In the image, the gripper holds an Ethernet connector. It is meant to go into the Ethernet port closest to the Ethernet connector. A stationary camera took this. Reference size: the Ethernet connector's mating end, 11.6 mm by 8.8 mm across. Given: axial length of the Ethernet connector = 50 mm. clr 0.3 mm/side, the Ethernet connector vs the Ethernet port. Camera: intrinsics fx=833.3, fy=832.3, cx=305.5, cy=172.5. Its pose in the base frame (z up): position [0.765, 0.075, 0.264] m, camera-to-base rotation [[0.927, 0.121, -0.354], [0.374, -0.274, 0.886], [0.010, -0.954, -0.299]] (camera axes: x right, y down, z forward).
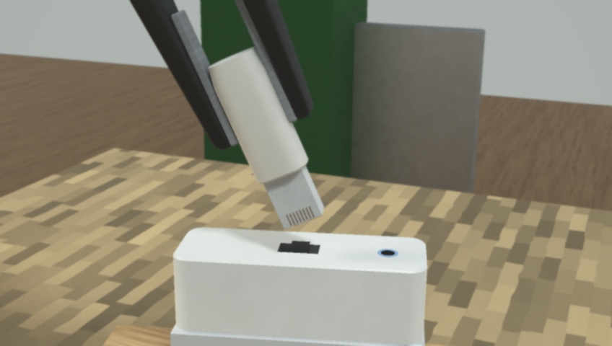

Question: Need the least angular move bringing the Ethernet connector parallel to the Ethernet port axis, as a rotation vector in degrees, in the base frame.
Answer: [-7, 23, 0]
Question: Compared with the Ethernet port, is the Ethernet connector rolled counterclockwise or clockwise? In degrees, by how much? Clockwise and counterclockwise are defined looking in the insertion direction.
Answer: 0°
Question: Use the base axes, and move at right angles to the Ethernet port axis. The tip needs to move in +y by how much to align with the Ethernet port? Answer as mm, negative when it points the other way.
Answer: +5.6
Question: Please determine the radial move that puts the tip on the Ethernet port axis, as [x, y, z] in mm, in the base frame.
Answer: [-4.0, 5.6, 0.0]
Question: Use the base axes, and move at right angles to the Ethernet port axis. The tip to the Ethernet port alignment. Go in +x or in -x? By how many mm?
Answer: -x, 4.0 mm
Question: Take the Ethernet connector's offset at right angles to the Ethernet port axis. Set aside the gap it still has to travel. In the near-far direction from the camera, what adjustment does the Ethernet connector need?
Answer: Move it farther from the camera.
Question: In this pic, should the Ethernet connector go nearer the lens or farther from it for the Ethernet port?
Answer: Farther
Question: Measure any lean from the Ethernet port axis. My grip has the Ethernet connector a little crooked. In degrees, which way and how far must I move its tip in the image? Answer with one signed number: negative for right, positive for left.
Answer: 24°
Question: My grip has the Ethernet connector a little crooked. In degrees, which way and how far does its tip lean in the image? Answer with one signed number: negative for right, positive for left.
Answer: -24°
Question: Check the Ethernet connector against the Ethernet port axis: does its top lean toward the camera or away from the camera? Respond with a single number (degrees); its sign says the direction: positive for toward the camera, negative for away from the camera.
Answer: -2
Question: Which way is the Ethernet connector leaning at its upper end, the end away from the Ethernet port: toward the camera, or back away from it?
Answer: Back away from it
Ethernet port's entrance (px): (299, 248)
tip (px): (304, 218)
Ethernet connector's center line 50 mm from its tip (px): (231, 57)
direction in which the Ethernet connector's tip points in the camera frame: [0.40, 0.89, 0.24]
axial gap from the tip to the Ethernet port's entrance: 11.9 mm
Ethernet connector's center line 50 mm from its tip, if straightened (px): (306, 43)
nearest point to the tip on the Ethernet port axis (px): (299, 210)
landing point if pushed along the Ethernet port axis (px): (304, 257)
